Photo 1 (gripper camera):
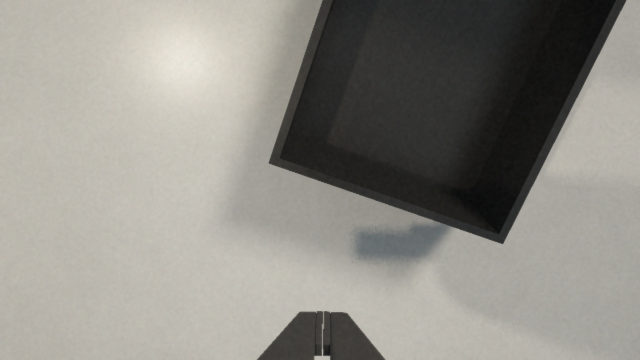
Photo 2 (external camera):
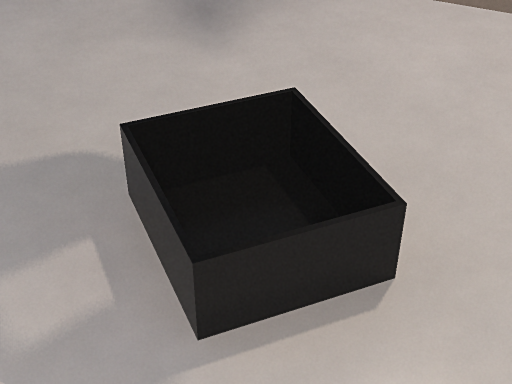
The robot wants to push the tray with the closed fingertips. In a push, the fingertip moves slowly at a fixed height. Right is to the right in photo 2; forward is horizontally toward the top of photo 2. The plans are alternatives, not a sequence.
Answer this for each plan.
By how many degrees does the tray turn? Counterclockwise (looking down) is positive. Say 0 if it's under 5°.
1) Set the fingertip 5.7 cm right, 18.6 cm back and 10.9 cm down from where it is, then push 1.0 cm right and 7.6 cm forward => 25
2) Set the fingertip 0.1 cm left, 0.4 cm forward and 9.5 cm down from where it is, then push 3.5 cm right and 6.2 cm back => -9
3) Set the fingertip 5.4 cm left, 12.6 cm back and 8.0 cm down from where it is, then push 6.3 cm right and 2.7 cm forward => 0
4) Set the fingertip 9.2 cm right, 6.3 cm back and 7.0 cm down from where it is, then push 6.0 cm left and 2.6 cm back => 0
